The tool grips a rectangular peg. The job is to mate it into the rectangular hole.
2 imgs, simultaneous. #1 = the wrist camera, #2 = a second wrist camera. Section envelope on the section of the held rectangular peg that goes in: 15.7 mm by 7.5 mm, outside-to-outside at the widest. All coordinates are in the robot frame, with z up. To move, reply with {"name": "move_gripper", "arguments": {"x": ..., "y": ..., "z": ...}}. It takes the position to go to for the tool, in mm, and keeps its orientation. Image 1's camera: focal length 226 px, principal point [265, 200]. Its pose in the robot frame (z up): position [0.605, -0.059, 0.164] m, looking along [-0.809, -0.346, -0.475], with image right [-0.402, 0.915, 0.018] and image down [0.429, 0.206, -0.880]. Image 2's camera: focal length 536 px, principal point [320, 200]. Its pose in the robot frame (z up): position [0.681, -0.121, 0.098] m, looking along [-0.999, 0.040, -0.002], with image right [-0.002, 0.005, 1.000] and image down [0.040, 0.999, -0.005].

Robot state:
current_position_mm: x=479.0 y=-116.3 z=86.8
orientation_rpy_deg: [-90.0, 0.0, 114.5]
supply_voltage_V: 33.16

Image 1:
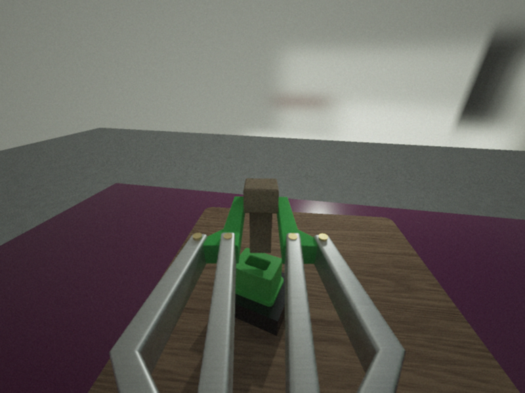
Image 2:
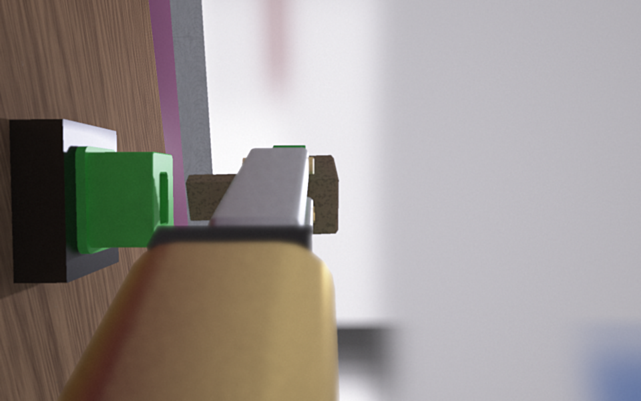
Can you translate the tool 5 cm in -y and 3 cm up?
{"name": "move_gripper", "arguments": {"x": 479.0, "y": -166.3, "z": 116.8}}
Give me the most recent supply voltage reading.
33.16 V
